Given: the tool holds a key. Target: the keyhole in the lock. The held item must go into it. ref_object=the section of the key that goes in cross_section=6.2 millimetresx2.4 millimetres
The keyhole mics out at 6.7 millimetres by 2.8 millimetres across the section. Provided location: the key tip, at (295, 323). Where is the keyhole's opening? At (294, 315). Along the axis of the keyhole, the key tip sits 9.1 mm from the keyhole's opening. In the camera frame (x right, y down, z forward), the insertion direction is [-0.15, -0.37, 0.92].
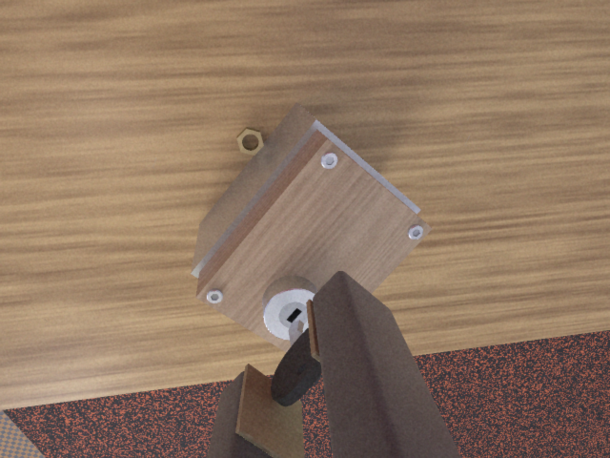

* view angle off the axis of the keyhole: 33°
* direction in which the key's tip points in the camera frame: [-0.09, -0.14, 0.99]
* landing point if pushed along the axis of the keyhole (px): (292, 310)

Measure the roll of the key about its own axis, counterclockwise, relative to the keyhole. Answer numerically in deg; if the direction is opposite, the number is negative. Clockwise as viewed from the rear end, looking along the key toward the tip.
-2

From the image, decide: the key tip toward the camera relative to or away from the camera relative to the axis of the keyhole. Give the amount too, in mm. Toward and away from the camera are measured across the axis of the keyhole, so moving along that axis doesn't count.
2 mm toward

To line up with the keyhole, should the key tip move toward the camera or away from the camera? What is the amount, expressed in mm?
2 mm away

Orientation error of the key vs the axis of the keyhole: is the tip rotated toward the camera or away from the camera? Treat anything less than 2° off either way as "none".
away

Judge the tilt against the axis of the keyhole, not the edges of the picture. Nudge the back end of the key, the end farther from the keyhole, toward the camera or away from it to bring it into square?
Away from it
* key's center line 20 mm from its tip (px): (299, 344)

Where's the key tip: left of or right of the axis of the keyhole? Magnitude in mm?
0 mm

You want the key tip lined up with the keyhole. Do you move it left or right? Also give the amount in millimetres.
0 mm
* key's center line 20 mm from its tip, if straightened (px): (303, 356)
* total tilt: 14°
